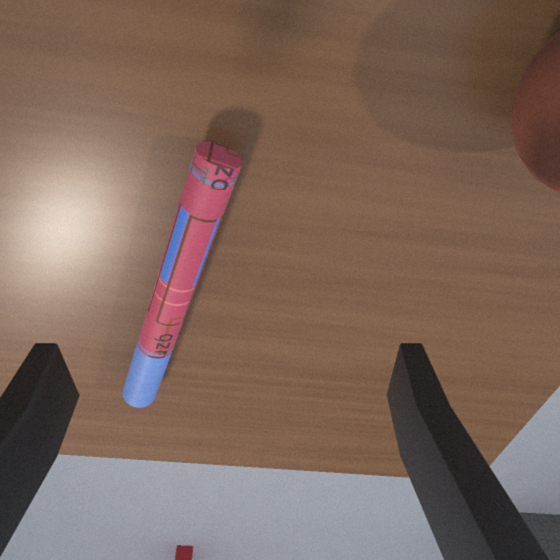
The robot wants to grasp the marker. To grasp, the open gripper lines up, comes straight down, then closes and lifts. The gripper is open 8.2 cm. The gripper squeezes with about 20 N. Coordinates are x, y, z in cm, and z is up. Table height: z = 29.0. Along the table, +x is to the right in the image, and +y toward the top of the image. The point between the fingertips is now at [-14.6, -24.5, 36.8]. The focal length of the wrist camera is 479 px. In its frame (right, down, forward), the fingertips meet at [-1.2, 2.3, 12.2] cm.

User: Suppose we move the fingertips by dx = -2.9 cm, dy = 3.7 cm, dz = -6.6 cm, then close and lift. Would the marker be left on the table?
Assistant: Yes.

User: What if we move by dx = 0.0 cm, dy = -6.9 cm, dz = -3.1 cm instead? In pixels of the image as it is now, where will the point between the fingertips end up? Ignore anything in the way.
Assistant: [248, 419]

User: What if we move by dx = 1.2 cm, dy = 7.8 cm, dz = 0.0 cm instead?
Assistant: [280, 32]

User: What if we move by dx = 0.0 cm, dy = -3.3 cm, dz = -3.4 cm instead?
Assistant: [244, 353]

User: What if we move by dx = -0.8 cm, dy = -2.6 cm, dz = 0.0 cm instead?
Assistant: [210, 430]
